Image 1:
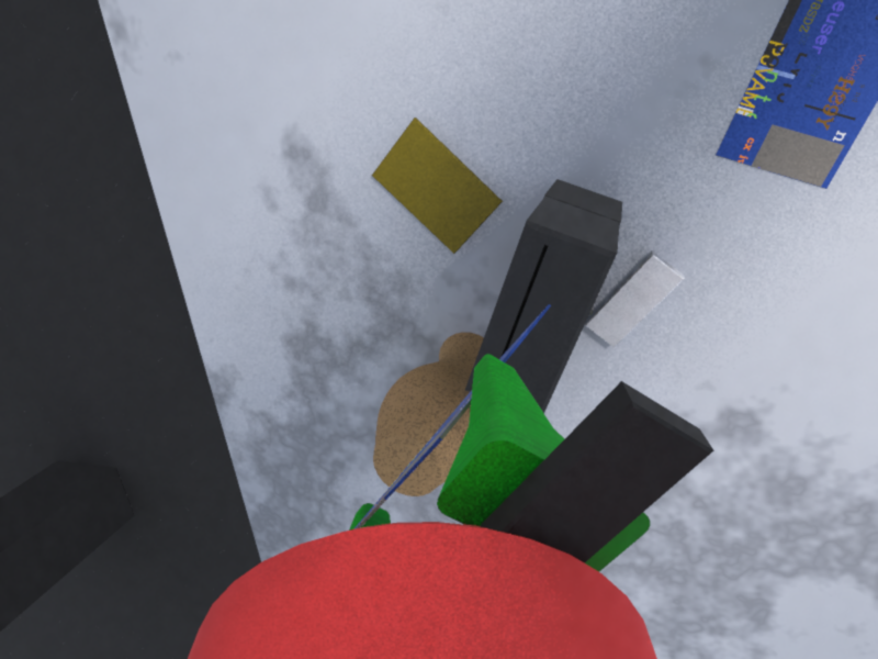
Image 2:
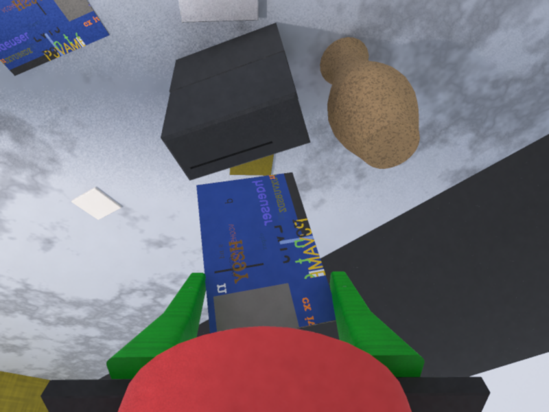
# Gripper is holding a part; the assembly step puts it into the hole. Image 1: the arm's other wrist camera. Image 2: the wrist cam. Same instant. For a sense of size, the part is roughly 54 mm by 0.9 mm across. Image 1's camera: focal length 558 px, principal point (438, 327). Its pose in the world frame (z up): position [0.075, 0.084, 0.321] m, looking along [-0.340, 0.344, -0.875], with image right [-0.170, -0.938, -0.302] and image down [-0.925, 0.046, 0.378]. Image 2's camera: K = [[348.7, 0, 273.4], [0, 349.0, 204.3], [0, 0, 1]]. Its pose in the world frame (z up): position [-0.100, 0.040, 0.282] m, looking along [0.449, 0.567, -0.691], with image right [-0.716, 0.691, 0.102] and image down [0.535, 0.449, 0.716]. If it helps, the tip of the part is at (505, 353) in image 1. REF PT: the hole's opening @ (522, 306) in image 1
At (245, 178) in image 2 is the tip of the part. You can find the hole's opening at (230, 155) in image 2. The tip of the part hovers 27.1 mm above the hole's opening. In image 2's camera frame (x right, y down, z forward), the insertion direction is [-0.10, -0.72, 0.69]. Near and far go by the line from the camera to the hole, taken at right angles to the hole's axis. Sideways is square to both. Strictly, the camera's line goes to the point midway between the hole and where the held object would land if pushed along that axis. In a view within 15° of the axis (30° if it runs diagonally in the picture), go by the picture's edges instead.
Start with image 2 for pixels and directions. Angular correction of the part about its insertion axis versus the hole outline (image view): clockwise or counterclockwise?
counterclockwise
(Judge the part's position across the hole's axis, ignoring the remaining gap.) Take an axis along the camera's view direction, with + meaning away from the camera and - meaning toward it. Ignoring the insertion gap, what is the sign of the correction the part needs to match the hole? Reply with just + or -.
+
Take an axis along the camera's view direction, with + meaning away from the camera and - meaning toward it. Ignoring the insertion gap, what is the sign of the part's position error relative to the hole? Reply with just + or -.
-
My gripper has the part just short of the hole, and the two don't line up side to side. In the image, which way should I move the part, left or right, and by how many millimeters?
Left, 8.0 mm
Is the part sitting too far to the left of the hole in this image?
No
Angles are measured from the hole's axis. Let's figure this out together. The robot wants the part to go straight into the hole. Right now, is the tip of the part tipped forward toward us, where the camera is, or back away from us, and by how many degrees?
Forward toward us, 6 degrees.
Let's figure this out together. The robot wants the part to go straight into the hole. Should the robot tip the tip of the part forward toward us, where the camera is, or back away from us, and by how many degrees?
Back away from us, 6 degrees.
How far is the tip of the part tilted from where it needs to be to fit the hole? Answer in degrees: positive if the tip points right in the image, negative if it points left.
-6°
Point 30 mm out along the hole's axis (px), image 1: (508, 335)
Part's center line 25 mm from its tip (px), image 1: (480, 384)
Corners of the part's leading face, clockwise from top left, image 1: (546, 306), (548, 308), (470, 394), (468, 393)
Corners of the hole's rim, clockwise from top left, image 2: (190, 167), (270, 141), (271, 143), (191, 168)
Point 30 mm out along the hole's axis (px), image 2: (231, 188)
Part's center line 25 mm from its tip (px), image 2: (252, 214)
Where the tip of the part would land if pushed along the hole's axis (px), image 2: (243, 149)
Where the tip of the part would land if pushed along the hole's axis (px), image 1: (518, 326)
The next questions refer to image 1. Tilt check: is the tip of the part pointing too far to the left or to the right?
right
